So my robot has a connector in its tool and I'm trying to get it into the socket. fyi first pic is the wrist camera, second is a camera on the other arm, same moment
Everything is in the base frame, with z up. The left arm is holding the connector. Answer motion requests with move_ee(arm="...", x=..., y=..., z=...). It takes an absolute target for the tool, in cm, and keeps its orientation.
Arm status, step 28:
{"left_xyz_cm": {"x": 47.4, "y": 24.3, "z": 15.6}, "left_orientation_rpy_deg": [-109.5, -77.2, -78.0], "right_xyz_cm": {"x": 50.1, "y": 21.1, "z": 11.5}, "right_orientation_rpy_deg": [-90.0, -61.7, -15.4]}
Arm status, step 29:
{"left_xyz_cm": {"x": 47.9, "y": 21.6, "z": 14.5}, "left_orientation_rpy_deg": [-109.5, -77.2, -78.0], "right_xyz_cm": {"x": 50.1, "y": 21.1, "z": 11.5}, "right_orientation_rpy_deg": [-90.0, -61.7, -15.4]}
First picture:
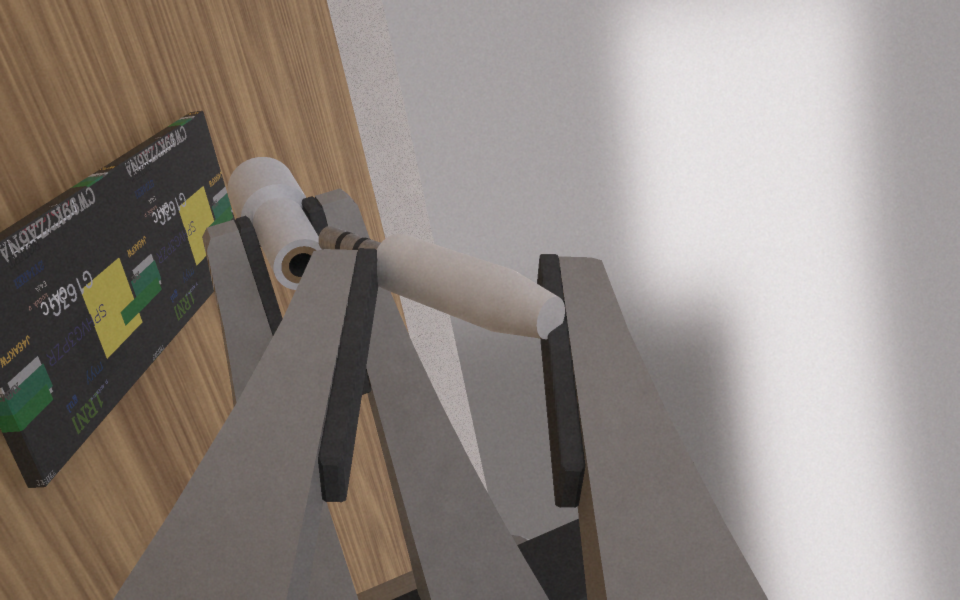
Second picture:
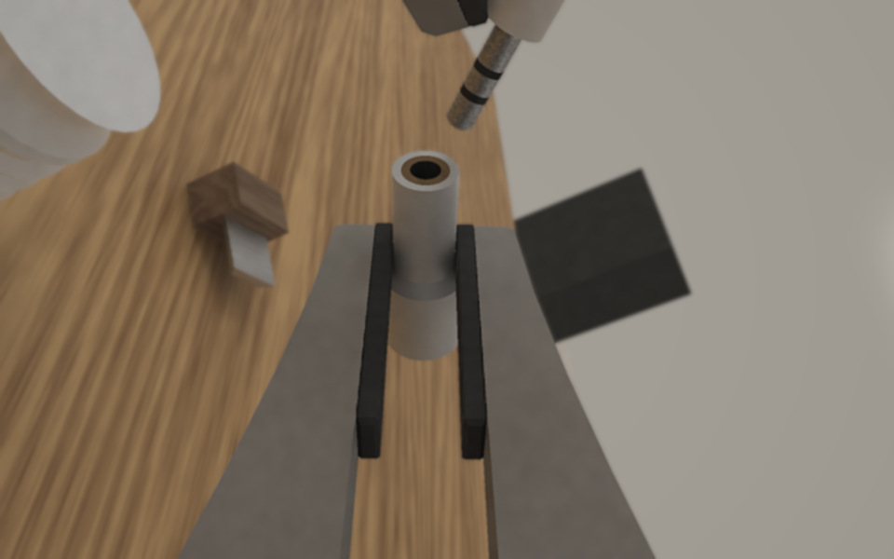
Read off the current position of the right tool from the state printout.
{"x": 50.1, "y": 21.1, "z": 11.5}
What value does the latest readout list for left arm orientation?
[-109.5, -77.2, -78.0]
